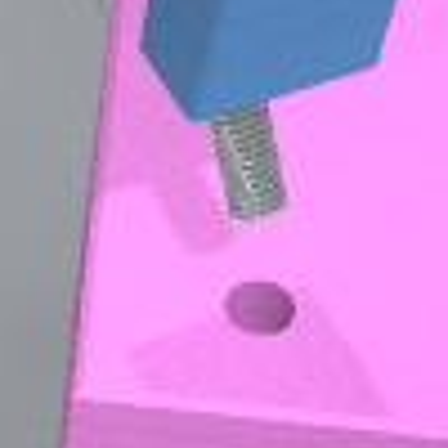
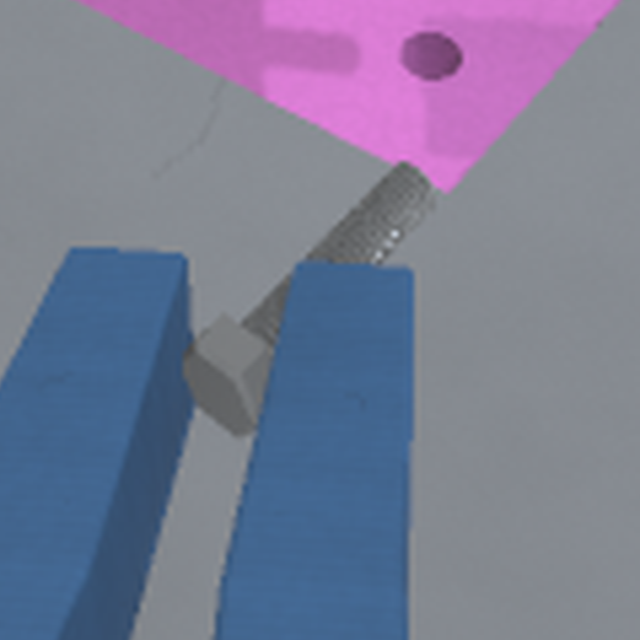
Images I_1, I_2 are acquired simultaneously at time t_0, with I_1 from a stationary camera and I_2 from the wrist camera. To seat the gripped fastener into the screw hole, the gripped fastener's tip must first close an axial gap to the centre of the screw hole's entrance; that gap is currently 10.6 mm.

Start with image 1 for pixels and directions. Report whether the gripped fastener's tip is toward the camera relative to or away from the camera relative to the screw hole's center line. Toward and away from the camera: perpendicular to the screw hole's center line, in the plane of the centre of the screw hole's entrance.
Toward
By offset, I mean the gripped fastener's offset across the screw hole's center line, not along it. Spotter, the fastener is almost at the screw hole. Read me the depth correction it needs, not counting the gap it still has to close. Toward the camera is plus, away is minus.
-1.1 mm
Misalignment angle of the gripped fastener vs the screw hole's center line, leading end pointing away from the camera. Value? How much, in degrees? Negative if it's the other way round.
-26
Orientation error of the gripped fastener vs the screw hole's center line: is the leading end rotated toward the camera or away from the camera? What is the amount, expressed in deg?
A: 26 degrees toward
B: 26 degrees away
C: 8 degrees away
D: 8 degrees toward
A
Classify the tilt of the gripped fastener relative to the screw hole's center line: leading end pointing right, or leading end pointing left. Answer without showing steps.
Right
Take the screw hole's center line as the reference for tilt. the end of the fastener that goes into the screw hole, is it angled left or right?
right
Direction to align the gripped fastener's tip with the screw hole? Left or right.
Right
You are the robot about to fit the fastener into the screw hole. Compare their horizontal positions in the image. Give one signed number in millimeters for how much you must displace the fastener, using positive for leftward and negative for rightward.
-1.1 mm
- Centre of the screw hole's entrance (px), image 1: (259, 307)
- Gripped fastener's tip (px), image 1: (258, 209)
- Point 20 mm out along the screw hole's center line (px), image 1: (294, 100)
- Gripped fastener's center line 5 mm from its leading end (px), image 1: (243, 137)
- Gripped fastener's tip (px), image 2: (416, 184)
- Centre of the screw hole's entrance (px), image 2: (430, 56)
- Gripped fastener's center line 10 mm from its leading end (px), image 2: (317, 287)
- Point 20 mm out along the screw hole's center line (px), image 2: (393, 283)
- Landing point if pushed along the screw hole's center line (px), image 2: (434, 72)
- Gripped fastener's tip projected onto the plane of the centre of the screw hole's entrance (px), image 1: (241, 317)
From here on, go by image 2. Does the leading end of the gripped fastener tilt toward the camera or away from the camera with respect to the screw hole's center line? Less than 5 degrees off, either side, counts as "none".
Toward
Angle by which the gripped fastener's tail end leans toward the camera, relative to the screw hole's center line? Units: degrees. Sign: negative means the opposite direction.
-7
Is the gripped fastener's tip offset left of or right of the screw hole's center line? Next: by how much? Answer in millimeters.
0.4 mm right
